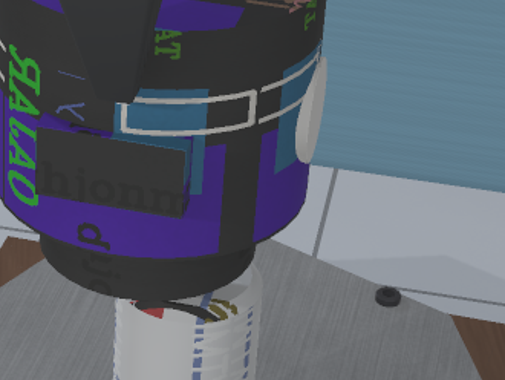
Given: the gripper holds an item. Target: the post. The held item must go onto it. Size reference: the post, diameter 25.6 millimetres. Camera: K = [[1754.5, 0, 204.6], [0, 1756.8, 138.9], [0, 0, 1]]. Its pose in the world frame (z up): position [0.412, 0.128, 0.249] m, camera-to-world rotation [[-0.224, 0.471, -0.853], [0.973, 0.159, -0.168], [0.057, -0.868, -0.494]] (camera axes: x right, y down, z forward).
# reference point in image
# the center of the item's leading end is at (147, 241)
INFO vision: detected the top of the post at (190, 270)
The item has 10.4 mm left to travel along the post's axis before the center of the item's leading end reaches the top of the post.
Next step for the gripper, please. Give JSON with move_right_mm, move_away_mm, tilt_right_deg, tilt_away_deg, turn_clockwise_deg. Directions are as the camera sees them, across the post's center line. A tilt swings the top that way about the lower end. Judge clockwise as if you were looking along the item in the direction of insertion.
{"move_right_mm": 7.5, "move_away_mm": 7.4, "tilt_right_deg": 0, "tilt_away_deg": -1, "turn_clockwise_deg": 0}

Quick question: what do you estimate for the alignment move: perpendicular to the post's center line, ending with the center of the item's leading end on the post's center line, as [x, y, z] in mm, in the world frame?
[-8.8, 5.8, 0.0]

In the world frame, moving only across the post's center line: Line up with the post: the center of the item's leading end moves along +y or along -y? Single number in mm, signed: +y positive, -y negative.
6

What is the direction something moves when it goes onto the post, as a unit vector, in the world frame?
[0.00, 0.00, -1.00]

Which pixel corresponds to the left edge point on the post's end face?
(128, 267)

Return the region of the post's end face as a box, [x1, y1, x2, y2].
[129, 237, 251, 306]

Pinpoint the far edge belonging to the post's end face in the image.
(191, 237)

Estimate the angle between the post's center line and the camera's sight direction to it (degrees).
56°

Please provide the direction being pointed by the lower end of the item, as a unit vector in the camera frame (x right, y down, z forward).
[-0.06, 0.87, 0.48]

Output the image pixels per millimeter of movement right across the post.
5.8

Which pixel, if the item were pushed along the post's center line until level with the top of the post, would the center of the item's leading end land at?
(145, 292)

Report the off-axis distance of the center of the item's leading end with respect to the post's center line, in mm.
11 mm
